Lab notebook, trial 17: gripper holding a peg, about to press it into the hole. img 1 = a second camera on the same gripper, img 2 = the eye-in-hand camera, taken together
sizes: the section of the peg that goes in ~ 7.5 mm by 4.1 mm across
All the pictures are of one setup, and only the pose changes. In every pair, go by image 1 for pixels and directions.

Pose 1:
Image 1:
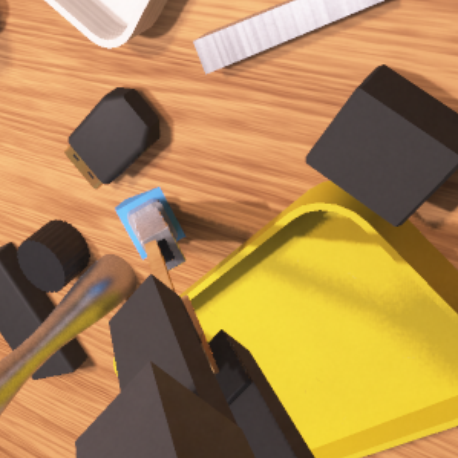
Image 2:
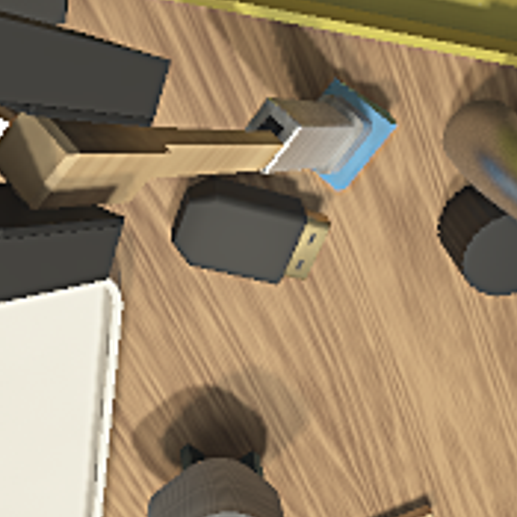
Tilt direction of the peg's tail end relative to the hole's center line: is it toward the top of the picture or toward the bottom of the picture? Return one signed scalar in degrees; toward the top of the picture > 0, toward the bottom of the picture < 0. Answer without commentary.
-3
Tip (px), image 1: (153, 251)
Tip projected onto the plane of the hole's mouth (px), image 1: (153, 250)
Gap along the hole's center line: 1.5 mm

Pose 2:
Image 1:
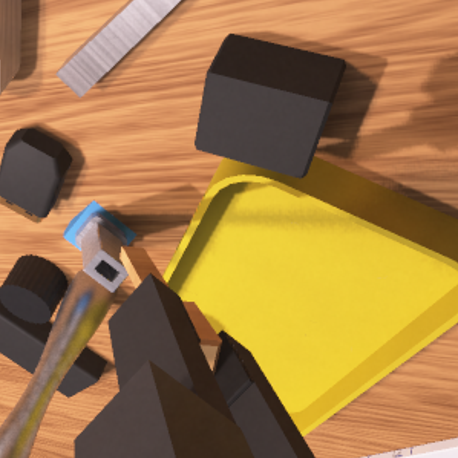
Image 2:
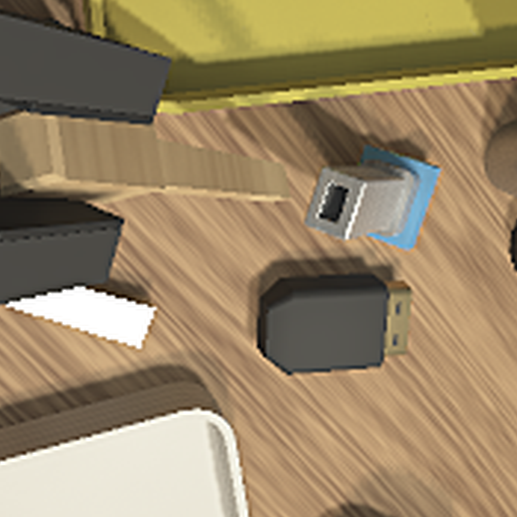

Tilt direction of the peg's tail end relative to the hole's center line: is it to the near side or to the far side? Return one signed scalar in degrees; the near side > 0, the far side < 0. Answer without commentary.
-1
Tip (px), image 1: (131, 252)
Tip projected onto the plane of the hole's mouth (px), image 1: (130, 247)
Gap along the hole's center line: 5.7 mm
